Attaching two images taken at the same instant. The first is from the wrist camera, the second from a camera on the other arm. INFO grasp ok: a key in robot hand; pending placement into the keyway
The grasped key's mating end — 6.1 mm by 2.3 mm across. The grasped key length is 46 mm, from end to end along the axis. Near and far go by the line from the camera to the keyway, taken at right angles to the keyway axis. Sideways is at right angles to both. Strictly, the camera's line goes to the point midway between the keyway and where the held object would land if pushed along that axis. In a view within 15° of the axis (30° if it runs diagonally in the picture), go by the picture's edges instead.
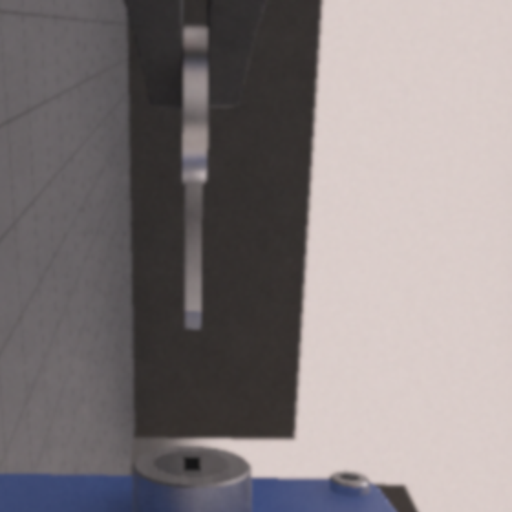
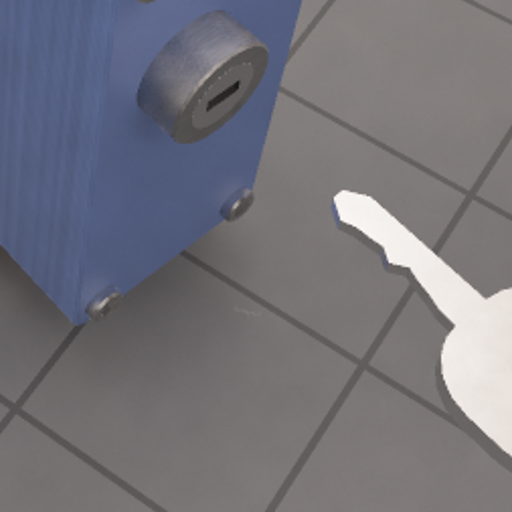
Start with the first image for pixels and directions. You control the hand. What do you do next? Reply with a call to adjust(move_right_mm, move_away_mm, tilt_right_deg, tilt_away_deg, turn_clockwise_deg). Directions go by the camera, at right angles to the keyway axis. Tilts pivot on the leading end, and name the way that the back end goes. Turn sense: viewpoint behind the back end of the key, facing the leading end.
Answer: adjust(0.0, 0.0, 0, 0, 0)
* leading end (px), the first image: [192, 327]
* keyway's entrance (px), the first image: [191, 463]
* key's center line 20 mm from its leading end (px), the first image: [193, 199]
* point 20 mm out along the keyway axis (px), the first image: [192, 338]
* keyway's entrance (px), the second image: [222, 95]
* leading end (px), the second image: [336, 198]
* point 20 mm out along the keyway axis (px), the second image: [327, 189]
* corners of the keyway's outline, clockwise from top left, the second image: [207, 101], [240, 78], [237, 90], [205, 112]
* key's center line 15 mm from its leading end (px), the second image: [422, 276]
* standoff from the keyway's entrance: 21.7 mm
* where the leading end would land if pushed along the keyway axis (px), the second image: [222, 95]
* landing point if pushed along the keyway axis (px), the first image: [192, 463]

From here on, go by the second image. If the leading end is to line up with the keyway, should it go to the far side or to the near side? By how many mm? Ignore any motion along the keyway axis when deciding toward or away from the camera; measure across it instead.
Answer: 0.0 mm
